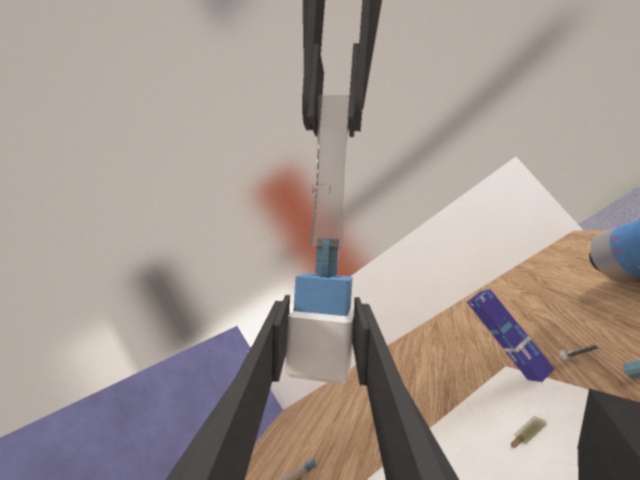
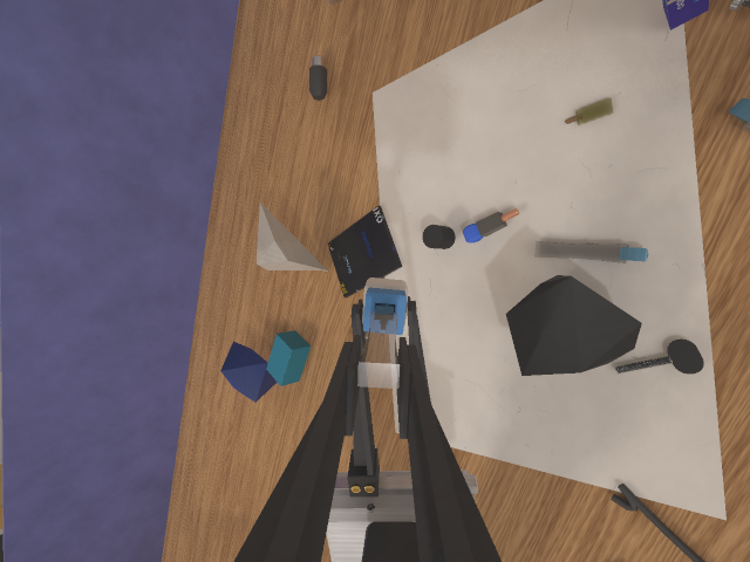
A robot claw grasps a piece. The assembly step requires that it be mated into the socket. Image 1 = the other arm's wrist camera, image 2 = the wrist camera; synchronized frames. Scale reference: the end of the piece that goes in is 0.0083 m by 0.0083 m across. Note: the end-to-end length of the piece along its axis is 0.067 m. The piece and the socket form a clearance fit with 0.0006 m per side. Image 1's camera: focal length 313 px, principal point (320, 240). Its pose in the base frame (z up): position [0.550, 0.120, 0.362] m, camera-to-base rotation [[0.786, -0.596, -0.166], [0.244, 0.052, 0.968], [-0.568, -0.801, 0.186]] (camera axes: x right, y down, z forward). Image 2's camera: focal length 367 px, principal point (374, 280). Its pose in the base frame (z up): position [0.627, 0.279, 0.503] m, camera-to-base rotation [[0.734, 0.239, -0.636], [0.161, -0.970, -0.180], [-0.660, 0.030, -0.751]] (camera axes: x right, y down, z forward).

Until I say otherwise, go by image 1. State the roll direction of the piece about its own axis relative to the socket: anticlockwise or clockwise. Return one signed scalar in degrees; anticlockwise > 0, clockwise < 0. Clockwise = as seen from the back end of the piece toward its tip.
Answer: +2

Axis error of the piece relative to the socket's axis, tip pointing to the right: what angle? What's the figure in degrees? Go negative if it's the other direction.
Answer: +1
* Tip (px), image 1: (325, 276)
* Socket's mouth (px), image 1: (325, 276)
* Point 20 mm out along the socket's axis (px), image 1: (329, 223)
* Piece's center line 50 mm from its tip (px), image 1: (332, 143)
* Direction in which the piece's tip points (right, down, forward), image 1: [-0.05, 1.00, -0.03]
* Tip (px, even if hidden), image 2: (384, 313)
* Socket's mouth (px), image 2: (384, 313)
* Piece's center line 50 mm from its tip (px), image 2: (380, 354)
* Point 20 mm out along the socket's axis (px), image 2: (384, 326)
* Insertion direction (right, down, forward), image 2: [0.04, -0.18, 0.98]
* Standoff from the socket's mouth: 0.2 mm
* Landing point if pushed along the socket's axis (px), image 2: (384, 313)
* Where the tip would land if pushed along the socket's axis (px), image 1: (325, 276)
